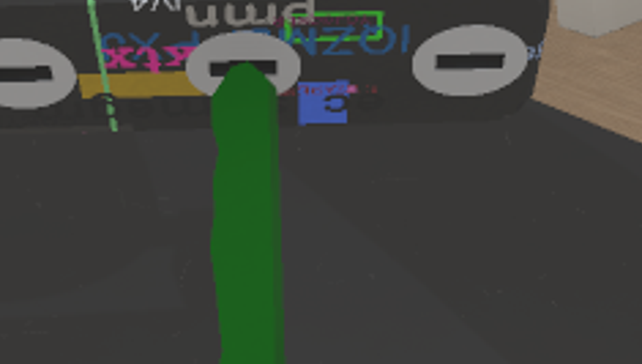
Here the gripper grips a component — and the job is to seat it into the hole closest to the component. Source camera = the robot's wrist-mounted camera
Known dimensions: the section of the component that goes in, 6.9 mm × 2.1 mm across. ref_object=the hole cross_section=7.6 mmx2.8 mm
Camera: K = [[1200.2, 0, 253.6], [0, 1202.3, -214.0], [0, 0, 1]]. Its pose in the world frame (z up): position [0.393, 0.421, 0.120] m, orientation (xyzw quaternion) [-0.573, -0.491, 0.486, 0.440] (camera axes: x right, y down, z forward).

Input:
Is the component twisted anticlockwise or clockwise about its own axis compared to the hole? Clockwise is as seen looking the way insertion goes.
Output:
anticlockwise

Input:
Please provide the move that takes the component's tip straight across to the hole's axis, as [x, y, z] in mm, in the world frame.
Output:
[-0.7, -0.2, -1.1]

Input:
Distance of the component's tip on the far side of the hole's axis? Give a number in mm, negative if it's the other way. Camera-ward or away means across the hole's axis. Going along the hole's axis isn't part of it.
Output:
-1.3

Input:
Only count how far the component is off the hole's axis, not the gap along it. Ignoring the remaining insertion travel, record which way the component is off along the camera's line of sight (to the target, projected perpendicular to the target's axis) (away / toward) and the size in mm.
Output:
Toward, 1.3 mm

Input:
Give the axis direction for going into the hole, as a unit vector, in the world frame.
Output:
[-0.84, 0.09, 0.53]

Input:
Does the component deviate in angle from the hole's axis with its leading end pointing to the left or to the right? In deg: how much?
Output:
0.0 deg
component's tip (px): [244, 69]
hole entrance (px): [243, 67]
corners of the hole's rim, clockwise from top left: [208, 61], [277, 59], [277, 74], [210, 76]
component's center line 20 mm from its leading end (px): [244, 240]
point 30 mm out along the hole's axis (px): [244, 337]
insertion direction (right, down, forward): [-0.01, -0.65, 0.76]
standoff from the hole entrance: 1.1 mm
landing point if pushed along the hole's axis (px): [244, 60]
